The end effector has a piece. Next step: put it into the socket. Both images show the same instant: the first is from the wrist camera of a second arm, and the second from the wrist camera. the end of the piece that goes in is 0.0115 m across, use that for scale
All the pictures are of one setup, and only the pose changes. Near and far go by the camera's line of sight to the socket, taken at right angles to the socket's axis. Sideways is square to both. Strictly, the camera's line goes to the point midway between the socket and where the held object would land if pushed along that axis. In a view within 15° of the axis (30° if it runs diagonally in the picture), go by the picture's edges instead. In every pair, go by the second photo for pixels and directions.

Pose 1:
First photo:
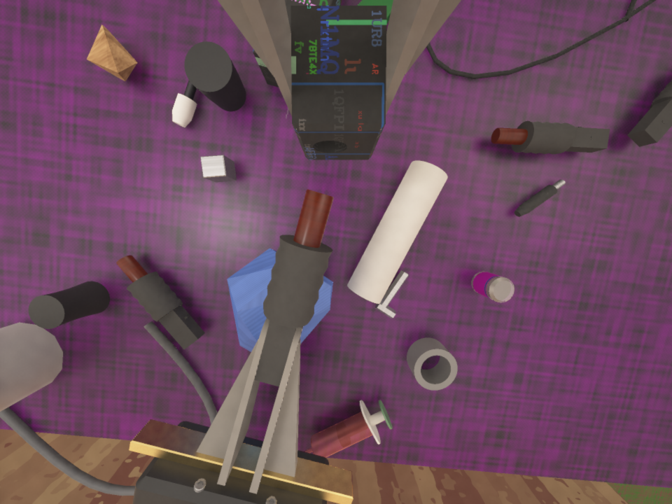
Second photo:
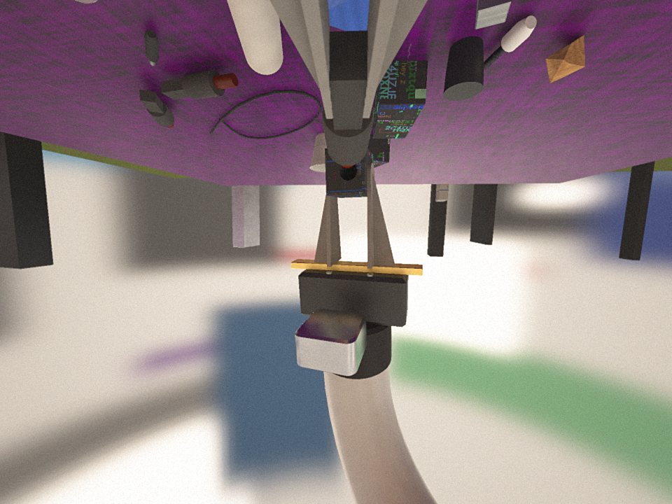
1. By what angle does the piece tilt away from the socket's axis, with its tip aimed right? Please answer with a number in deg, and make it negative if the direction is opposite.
-16.1
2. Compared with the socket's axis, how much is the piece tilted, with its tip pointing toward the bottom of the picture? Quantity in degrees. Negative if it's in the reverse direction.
8.3
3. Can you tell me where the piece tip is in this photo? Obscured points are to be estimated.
(347, 159)
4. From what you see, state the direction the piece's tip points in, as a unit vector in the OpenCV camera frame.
[0.04, -0.01, 1.00]

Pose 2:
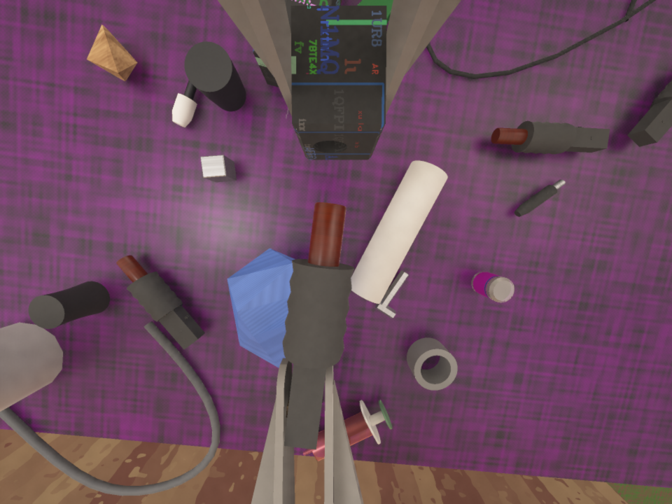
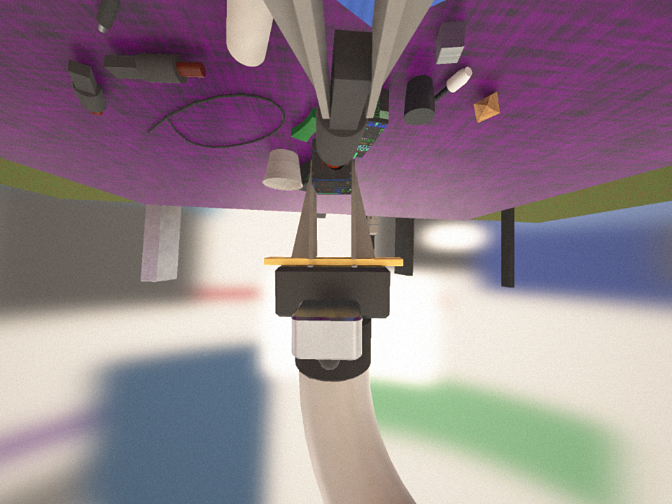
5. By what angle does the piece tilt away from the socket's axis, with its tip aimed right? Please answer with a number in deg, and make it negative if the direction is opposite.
-7.1
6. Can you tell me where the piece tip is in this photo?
(333, 159)
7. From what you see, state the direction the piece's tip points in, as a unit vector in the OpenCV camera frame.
[-0.08, 0.00, 1.00]

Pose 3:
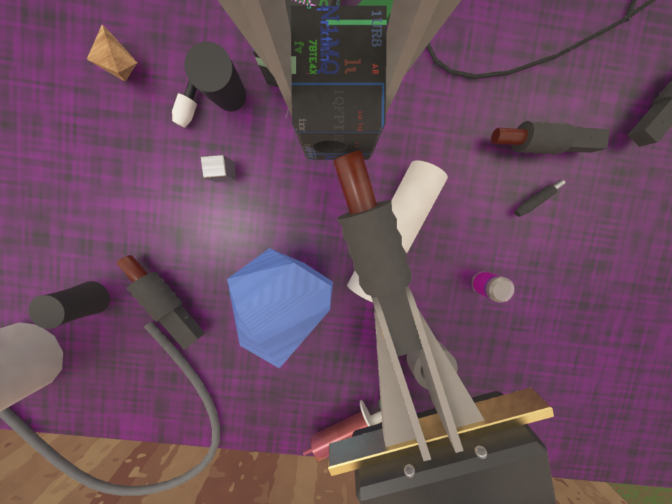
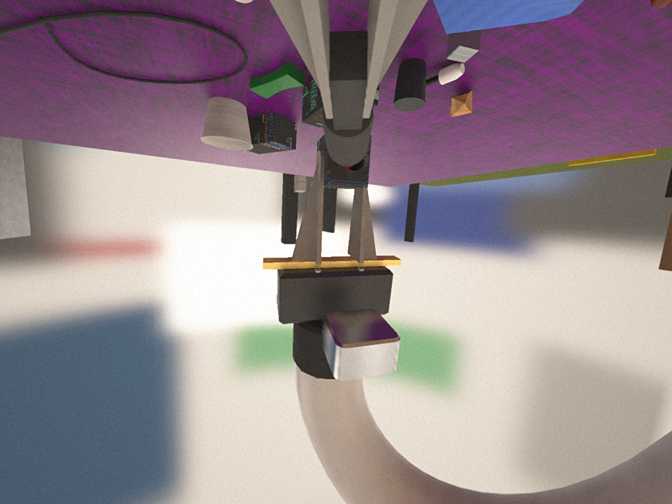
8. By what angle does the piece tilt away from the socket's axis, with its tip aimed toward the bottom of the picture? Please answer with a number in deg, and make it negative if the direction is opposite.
17.6
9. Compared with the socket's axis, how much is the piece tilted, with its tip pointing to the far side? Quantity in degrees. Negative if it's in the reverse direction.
12.7
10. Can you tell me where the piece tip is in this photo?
(347, 159)
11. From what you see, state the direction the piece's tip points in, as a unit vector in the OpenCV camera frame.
[0.04, -0.01, 1.00]

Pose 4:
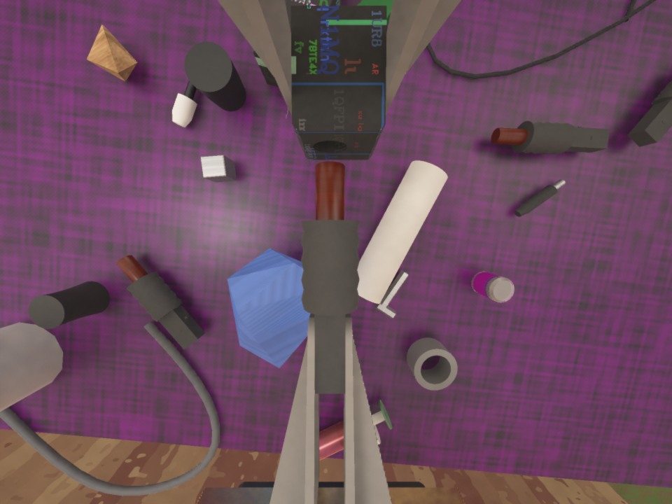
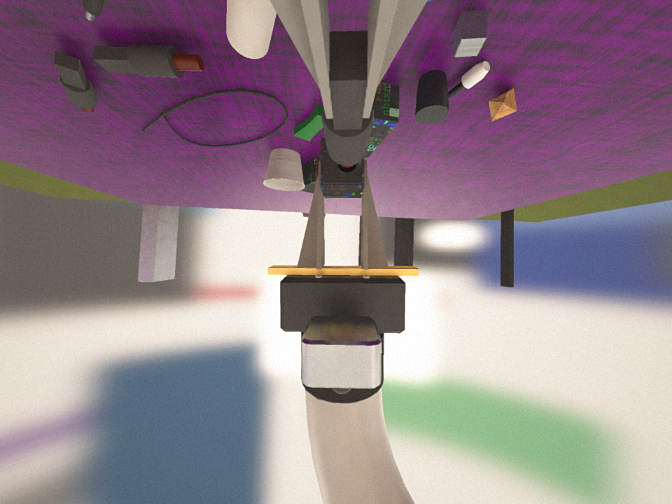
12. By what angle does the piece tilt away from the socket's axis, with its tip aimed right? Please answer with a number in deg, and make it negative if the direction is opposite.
0.0
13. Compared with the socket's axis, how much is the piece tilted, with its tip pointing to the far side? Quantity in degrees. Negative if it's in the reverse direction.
0.0
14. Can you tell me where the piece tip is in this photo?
(347, 159)
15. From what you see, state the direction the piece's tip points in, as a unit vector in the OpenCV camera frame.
[0.04, -0.01, 1.00]
